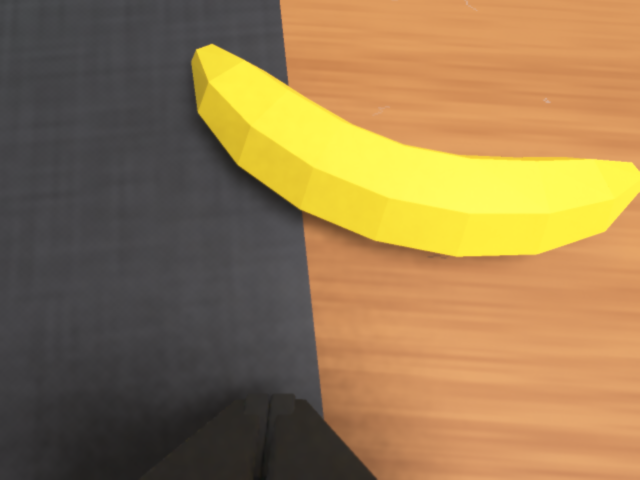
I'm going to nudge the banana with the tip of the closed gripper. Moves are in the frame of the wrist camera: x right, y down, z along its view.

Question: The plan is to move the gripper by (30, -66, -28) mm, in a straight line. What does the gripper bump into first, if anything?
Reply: Nothing

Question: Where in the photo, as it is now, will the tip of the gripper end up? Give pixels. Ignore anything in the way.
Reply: (410, 119)
